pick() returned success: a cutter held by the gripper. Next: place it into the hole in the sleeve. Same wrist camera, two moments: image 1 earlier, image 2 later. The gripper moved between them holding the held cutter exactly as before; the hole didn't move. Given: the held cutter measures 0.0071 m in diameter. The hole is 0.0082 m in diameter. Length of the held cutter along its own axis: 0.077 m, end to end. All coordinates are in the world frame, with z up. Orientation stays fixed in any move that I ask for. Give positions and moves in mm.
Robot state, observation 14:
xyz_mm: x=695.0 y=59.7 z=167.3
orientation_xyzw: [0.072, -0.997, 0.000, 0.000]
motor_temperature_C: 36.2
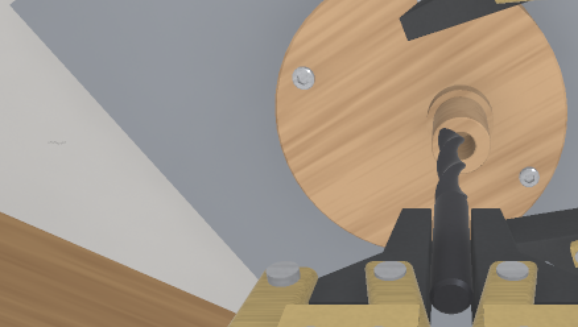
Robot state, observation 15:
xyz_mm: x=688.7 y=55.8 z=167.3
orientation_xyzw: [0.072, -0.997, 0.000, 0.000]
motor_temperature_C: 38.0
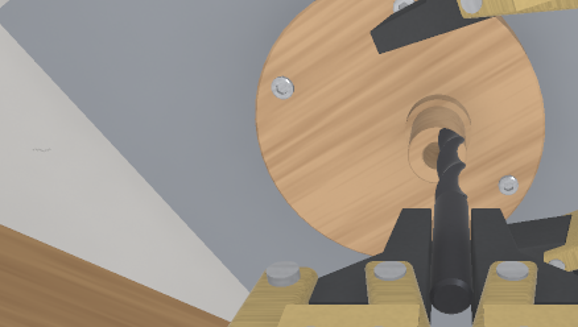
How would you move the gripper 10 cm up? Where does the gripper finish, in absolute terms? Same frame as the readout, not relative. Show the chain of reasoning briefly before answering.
Now at x=688.7 y=55.8 z=167.3
Move by x=0.0 y=0.0 z=100.0
x: 688.7 + 0.0 = 688.7
y: 55.8 + 0.0 = 55.8
z: 167.3 + 100.0 = 267.3
So: x=688.7 y=55.8 z=267.3
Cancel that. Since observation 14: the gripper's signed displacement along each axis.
x=-6.3 y=-3.9 z=0.0
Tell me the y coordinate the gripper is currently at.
55.8
